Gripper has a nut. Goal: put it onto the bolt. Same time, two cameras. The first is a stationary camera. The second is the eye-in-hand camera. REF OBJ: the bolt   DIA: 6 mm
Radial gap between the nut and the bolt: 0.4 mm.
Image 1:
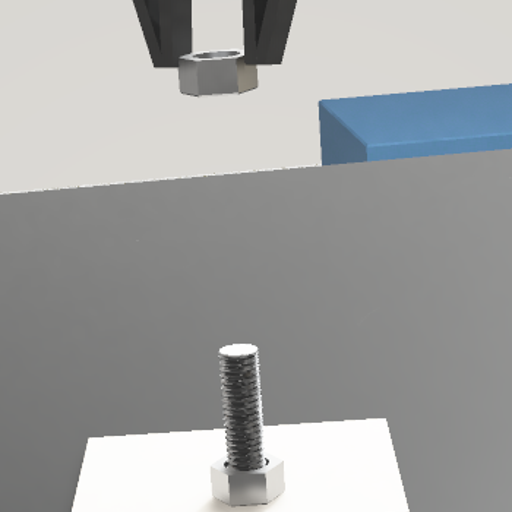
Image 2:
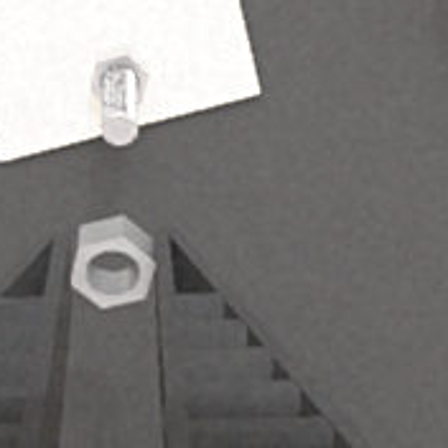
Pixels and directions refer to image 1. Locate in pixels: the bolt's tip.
(238,349)
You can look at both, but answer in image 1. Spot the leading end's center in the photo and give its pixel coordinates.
(219,91)
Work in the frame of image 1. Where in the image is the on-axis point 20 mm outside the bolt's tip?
(228,215)
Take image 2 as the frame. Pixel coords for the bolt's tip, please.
(119,129)
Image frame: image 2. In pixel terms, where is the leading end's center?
(112,249)
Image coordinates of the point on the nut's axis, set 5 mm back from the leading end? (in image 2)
(112,272)
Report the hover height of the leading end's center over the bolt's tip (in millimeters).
37 mm
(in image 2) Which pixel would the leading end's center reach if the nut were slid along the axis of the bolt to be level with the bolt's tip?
(114,117)
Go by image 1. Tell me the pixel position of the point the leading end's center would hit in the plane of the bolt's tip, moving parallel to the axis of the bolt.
(237,345)
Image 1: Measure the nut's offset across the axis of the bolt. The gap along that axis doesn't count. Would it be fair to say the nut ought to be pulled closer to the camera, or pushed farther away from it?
pulled
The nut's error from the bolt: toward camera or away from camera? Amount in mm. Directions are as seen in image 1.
Away from camera, 2 mm.
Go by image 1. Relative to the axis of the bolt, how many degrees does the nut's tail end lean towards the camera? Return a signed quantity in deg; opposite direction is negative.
0
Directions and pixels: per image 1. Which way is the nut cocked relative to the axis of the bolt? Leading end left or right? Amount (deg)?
0°
